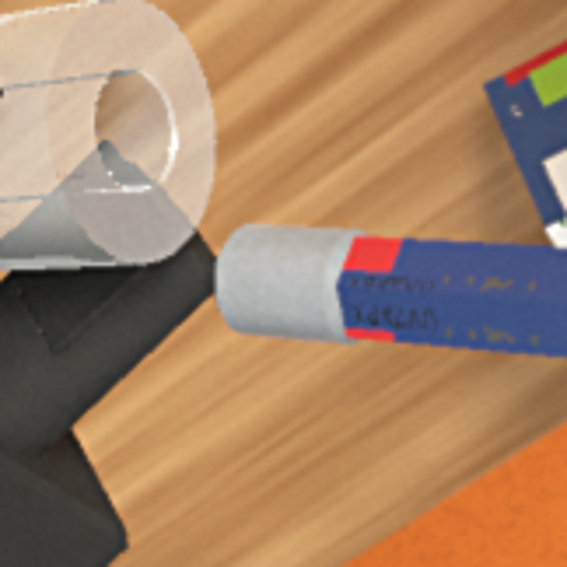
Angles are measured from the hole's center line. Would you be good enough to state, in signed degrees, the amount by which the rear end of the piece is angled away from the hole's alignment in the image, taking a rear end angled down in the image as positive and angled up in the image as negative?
+5°

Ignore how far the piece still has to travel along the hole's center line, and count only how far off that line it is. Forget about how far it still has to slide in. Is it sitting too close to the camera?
Yes

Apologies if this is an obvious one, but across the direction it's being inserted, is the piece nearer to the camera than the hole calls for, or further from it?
nearer

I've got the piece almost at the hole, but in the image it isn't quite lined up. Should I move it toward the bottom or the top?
top

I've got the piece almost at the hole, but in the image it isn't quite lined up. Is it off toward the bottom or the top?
bottom

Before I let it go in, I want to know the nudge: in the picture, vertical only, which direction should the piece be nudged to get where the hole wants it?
Up
